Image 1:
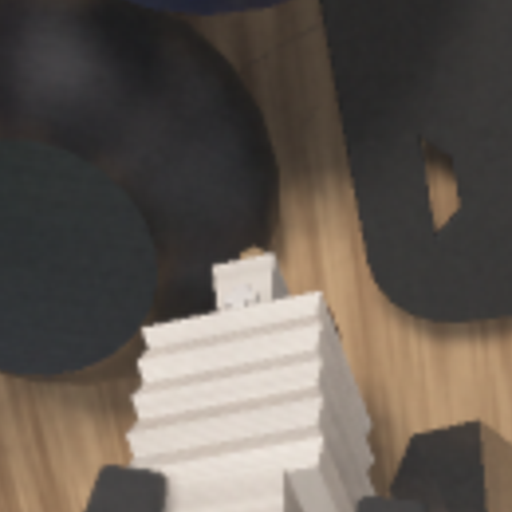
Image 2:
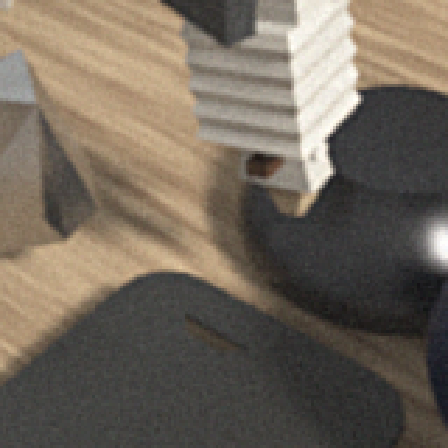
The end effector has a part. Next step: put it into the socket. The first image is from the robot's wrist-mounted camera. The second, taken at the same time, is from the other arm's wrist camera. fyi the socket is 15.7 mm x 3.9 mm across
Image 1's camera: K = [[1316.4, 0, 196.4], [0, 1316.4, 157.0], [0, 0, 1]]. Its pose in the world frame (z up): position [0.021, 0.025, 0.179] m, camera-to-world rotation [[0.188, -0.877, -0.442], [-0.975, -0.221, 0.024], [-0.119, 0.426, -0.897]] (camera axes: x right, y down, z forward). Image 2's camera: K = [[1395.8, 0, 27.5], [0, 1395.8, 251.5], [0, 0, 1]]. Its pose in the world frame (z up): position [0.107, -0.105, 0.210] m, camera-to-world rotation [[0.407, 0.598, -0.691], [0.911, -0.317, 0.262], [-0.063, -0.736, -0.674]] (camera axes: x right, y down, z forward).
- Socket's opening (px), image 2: (209,334)
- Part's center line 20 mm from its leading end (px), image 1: (260,367)
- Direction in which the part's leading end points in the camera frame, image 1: [0.07, -0.59, 0.81]
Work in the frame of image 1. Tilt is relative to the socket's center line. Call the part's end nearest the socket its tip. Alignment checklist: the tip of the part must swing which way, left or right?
right
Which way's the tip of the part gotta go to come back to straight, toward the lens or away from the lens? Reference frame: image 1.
Away
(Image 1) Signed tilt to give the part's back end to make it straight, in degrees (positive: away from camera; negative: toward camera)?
-11°
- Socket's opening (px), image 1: (442,187)
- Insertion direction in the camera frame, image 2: [0.06, 0.74, 0.67]
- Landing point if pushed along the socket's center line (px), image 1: (272,205)
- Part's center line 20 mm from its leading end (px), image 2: (279,127)
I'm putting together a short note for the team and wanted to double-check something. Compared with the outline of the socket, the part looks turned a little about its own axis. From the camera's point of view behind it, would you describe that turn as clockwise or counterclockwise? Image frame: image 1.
Counterclockwise
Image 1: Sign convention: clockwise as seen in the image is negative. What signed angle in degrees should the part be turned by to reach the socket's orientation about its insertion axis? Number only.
-6
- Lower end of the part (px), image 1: (264,260)
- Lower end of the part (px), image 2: (290,212)
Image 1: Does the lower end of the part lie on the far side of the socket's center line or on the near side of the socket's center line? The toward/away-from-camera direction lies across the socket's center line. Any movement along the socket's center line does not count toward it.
Far side
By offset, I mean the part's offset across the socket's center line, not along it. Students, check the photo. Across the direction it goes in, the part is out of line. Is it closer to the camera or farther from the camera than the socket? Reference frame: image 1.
Farther
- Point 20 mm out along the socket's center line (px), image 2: (212,260)
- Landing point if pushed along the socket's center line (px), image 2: (285,270)
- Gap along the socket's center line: 16 mm
